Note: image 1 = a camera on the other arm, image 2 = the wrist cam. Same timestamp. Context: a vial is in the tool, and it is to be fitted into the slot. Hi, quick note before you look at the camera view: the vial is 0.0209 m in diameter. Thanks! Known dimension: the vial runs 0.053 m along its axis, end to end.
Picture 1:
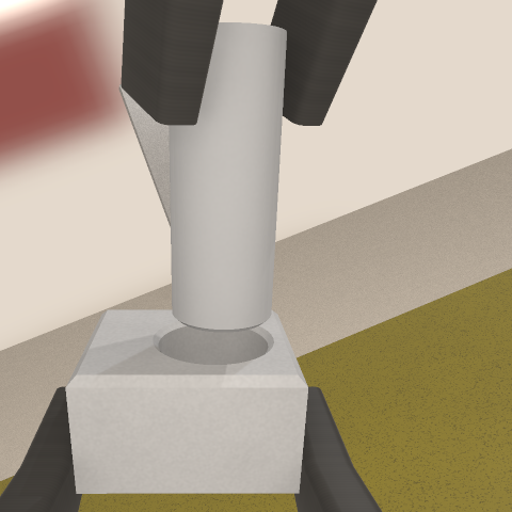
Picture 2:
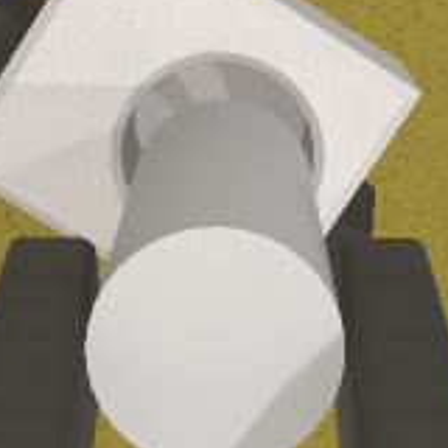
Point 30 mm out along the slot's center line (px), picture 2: x=212, y=228
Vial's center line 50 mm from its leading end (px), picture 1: x=226, y=51
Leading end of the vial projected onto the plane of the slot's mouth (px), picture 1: x=220, y=340

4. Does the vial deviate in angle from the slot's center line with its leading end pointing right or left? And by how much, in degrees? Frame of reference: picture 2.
0.0 degrees
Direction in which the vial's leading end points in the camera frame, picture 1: [0.00, 0.93, 0.36]
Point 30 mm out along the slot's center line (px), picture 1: x=215, y=198
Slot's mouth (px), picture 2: x=217, y=157
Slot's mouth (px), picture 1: x=213, y=338
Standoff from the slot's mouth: 5.7 mm
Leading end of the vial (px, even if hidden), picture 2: x=223, y=183

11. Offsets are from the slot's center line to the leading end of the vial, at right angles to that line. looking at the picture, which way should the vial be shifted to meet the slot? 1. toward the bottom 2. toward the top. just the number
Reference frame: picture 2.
2

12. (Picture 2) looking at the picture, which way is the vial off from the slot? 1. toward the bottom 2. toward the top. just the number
1
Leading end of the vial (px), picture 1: x=221, y=315
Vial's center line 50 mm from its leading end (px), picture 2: x=216, y=339
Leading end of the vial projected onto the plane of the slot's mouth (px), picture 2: x=224, y=171
